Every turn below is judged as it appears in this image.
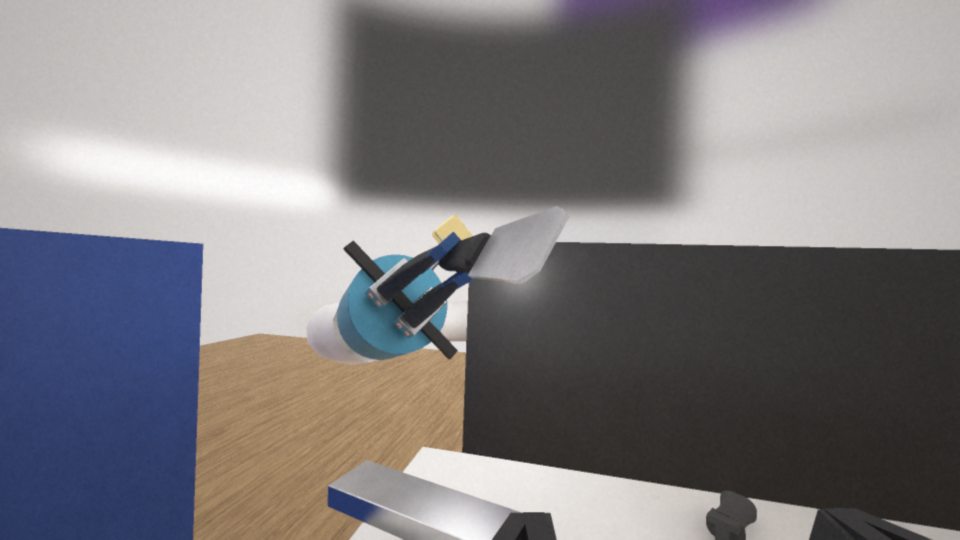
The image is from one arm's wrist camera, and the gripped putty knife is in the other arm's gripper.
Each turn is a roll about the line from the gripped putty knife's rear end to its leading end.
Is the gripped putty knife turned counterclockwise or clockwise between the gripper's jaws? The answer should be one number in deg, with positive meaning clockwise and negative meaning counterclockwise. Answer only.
-17

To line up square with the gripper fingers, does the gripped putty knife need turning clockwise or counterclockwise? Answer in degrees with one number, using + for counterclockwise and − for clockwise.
-17
